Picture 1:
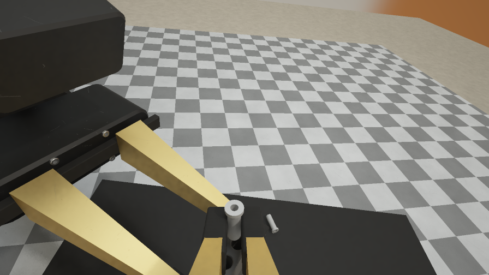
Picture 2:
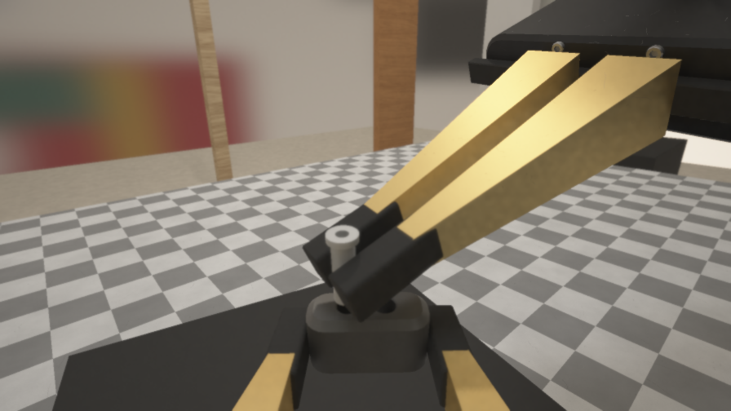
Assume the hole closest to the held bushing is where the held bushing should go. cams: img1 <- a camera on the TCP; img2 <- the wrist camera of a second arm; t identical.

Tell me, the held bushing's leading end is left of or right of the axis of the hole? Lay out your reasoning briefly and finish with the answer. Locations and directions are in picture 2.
Tip at [345, 297], hole at [347, 305]
Gap along the axis ≈ 5.3 mm
Pushed straight in, it lands at [346, 311]
Its miss has a component of 2.0 px left
Scale that way ≈ 3.25 px/mm
Offset = 2.0 / 3.25 = 0.6 mm
Answer: Left
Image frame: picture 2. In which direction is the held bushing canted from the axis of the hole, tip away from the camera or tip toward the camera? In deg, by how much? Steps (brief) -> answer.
If it were straight, the held bushing would be seen about 49° from end-on
It's seen about 49° from end-on
Its rear end leans 49 - 49 = 0°
Answer: 0°
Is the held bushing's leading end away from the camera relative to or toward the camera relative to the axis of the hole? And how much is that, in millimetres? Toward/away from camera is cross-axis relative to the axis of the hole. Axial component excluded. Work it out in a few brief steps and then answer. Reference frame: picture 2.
Picture 2: tip at [345, 297], hole at [347, 305]
Picture 1: tip at [234, 234], hole at [237, 243]
Let g be the gap along the axis, d the offset away from picture 2's camera, and s the offset to the right in picture 2
s ≈ -0.6 mm
In picture 2 it looks 2.2 mm out along the axis: 0.74 g + 0.67 d = 2.2
In picture 1 it looks -2.0 mm across the axis (right is positive): 0.9 d - 0.44 s = -2.0
Solving: g = 5.3 mm, d = -2.5 mm
Answer: 2.5 mm toward
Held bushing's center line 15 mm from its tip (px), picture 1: [234, 216]
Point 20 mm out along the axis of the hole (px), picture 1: [238, 220]
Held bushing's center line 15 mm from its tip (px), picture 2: [343, 255]
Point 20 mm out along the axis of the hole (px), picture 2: [345, 251]
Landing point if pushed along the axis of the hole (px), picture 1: [234, 240]
